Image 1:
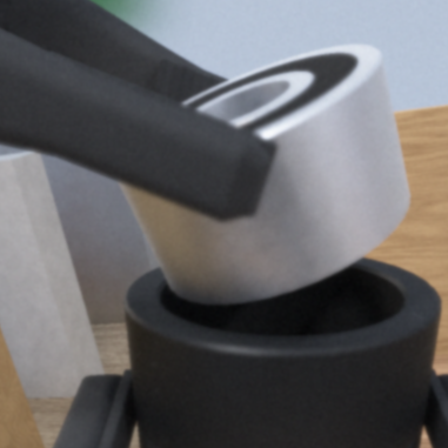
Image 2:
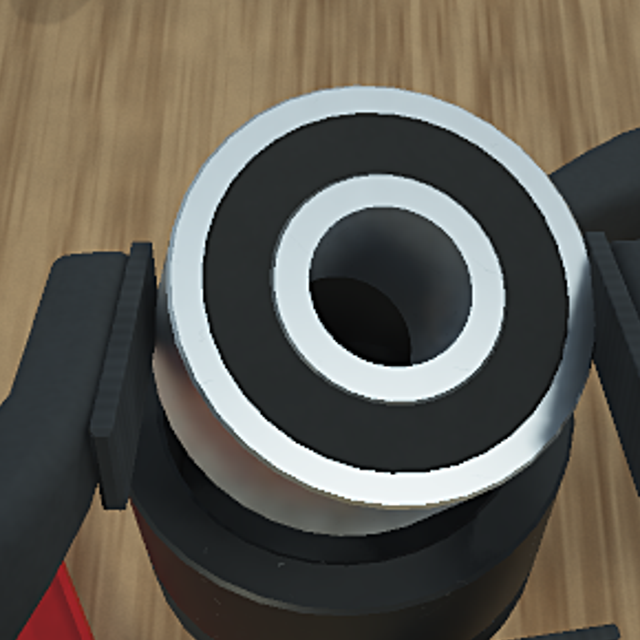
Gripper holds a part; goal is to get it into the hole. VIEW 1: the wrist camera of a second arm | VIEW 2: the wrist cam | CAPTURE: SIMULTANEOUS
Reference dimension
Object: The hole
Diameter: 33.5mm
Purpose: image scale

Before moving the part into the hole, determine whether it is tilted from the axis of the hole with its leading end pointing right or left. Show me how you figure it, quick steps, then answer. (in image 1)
Leading end at x=282, y=231
10 mm back along its center line: x=257, y=157
If it were straight, that would be at x=284, y=149
The difference has a component of 26.9 px left
At about 8.13 px/mm, that's 26.9 / 8.13 = 3.3 mm
Its back end leans asin(3.3 / 10) = 19° that way, so its leading end points right
Answer: right

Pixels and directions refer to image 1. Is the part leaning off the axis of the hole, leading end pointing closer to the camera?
no
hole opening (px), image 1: x=281, y=288
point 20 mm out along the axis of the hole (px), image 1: x=285, y=129
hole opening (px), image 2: x=342, y=391
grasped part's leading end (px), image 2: x=342, y=344
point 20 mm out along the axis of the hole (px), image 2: x=342, y=257
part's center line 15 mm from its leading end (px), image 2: x=387, y=290
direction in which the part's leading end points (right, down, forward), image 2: [-0.22, 0.28, 0.93]
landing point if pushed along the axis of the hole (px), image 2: x=342, y=391
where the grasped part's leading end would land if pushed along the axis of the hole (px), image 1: x=281, y=288

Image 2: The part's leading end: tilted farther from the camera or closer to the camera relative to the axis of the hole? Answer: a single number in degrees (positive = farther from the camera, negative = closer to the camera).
+18

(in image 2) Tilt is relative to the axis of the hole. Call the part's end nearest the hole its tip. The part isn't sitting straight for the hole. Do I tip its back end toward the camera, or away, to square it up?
Away
